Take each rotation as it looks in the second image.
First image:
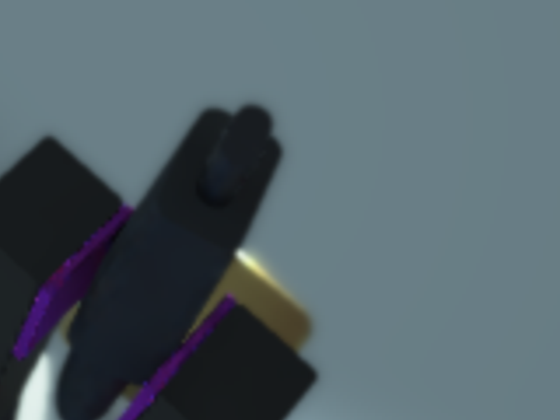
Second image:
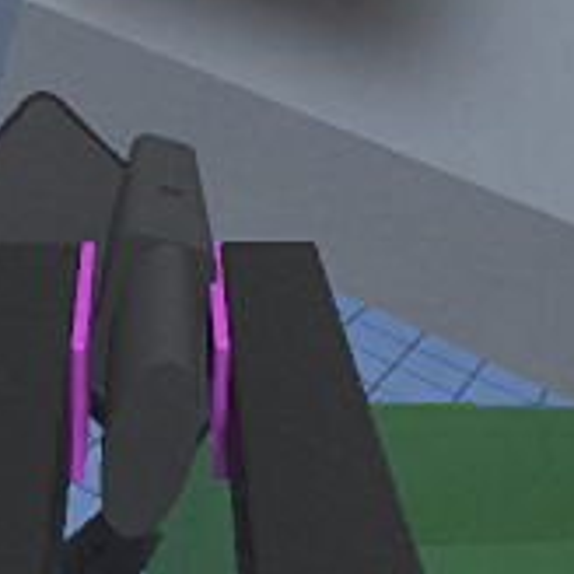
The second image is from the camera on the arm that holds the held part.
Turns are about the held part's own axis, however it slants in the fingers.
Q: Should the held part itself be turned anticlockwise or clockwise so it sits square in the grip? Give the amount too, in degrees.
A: anticlockwise, 15.7°
